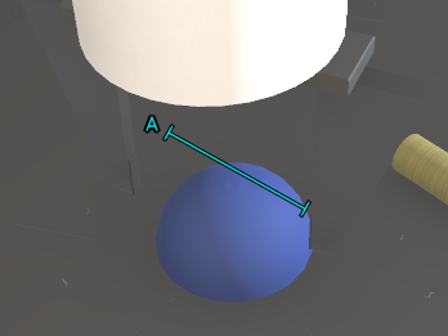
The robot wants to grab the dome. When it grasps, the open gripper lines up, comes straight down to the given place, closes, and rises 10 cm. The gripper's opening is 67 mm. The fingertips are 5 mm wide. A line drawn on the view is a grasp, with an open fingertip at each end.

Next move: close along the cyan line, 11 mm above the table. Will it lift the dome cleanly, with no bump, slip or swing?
No.
